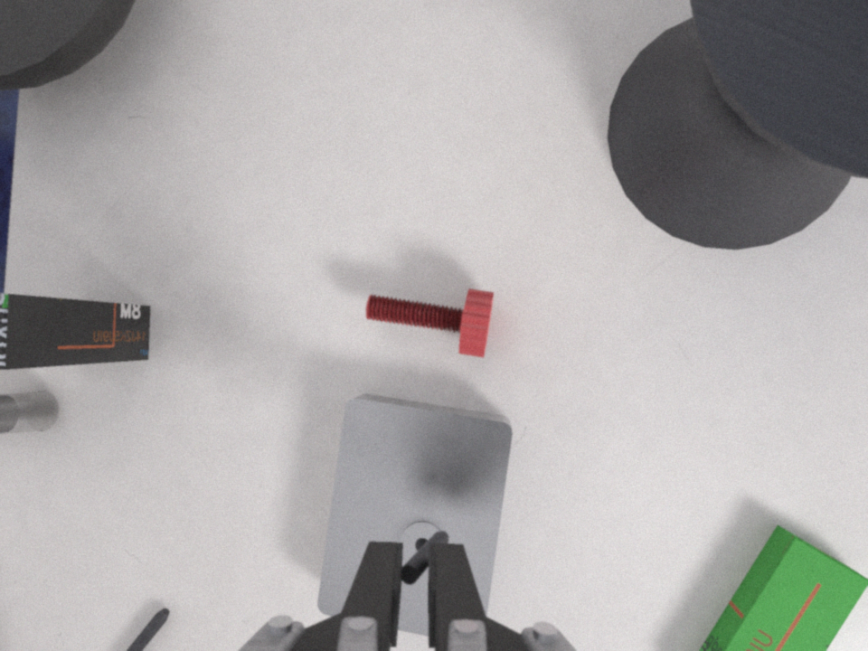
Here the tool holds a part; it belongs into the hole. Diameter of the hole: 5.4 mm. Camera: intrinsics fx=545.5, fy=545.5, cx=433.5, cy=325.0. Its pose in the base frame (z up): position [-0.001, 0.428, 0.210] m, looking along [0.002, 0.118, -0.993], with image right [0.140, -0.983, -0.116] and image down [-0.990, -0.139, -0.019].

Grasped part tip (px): (443, 536)
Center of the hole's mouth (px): (422, 545)
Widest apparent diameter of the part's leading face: 11 px
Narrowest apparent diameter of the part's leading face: 9 px
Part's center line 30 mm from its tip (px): (409, 574)
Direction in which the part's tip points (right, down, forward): [0.32, 0.03, 0.95]
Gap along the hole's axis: 18.2 mm
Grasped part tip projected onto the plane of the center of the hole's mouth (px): (448, 517)
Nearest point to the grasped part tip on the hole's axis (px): (414, 567)
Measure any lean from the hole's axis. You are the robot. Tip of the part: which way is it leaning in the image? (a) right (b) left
a
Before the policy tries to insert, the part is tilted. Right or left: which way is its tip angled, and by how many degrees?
Right, 12 degrees
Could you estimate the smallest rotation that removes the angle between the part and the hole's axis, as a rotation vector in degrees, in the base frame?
[12, 1, 0]
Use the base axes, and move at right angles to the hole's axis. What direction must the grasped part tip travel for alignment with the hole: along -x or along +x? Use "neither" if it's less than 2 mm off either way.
-x
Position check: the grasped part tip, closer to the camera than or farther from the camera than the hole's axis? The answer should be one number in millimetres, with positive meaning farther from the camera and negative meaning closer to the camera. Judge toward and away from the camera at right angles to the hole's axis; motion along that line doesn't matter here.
-12.6
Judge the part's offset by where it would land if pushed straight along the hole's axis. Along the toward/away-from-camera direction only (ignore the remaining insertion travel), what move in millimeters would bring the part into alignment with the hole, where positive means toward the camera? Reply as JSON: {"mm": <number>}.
{"mm": -12.6}
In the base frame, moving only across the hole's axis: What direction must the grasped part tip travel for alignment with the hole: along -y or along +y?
+y
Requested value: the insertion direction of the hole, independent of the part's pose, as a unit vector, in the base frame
[0.00, 0.00, -1.00]
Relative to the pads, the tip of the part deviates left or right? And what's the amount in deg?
Right, 20°
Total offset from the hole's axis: 13.9 mm
